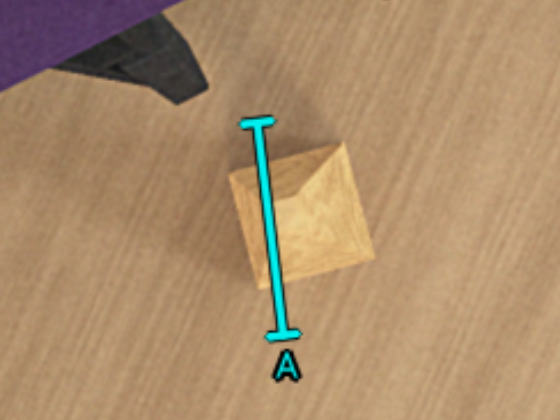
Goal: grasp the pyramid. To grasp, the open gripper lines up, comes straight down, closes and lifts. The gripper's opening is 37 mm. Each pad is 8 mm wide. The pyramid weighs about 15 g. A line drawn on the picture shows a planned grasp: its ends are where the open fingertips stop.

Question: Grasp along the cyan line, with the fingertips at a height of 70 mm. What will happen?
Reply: The fingers miss it, and close on air.
